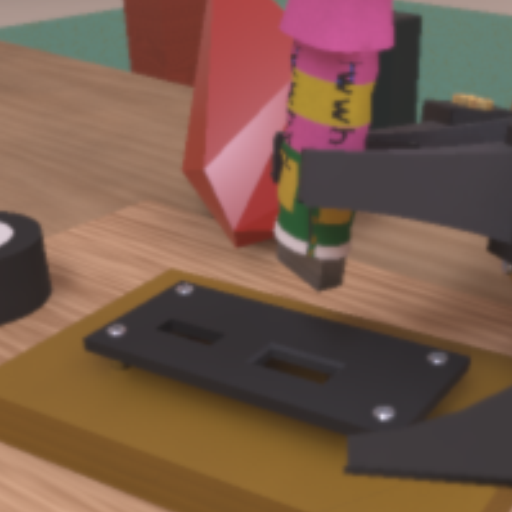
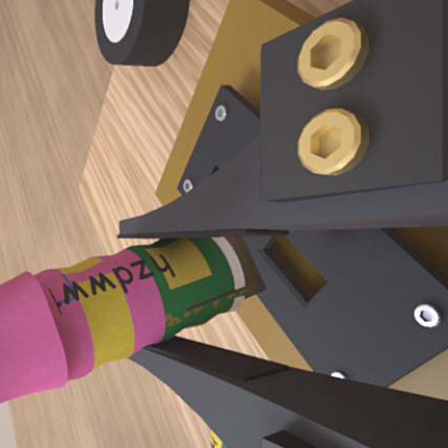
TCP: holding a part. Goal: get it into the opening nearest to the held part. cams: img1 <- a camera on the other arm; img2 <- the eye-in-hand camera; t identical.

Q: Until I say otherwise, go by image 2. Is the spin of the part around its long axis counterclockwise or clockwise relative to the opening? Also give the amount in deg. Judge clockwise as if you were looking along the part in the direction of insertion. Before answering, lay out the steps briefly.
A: Across its tip, its midline runs from (227, 228) to (256, 291)
Matched to the opening, that would run from (219, 235) to (265, 284)
So it's rolled about 24° clockwise
=> 24° clockwise
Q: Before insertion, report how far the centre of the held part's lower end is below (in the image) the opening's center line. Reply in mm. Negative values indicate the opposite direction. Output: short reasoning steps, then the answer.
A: Tip at (241, 259), opening at (289, 264)
Gap along the axis ≈ 18.7 mm
Pushed straight in, it lands at (302, 247)
Its miss has a component of 14.4 px toward the top of the picture
Scale that way ≈ 4.19 px/mm
Offset = 14.4 / 4.19 = 3.4 mm
=> -3.4
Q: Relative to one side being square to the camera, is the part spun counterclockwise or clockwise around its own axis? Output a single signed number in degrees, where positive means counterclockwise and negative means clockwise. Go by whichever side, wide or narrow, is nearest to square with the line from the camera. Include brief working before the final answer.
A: Across its tip, its midline runs from (227, 228) to (256, 291)
Square to the camera, that would run from (228, 227) to (254, 292)
So it's rolled about 4° counterclockwise
=> 4
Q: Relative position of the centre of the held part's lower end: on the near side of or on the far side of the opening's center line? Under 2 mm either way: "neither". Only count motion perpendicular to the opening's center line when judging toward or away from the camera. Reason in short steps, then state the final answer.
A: Image 2: tip at (241, 259), opening at (289, 264)
Image 1: tip at (308, 273), opening at (296, 362)
Let g be the gap along the axis, d the offset away from image 2's camera, and s the offset downward in image 2
s ≈ -3.4 mm
In image 2 it looks 9.0 mm out along the axis: 0.68 g + 0.74 d + 0.02 s = 9.0
In image 1 it looks 18.8 mm out along the axis: 0.87 g - 0.21 d - 0.45 s = 18.8
Solving: g = 18.7 mm, d = -4.9 mm
=> near side
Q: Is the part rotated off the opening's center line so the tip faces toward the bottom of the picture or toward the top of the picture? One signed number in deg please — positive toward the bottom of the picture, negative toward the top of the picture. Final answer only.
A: -6
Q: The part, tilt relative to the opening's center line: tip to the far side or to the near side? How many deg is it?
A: 4° to the far side
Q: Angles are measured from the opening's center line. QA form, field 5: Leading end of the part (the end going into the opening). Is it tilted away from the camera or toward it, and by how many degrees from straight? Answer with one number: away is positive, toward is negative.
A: 4°
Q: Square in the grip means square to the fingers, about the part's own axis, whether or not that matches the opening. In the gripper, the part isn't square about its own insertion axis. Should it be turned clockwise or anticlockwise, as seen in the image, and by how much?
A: clockwise, 21°
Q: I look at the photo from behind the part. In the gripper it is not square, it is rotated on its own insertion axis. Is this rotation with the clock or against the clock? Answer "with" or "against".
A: against
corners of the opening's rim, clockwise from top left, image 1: (251, 360), (271, 345), (341, 365), (322, 381)
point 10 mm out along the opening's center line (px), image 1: (295, 321)
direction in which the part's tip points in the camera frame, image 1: [-0.11, 0.79, 0.60]
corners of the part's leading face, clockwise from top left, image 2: (218, 233), (235, 222), (266, 287), (247, 294)
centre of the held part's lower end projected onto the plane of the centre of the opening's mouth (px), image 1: (309, 351)
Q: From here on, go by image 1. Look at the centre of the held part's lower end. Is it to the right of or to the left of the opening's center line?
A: right
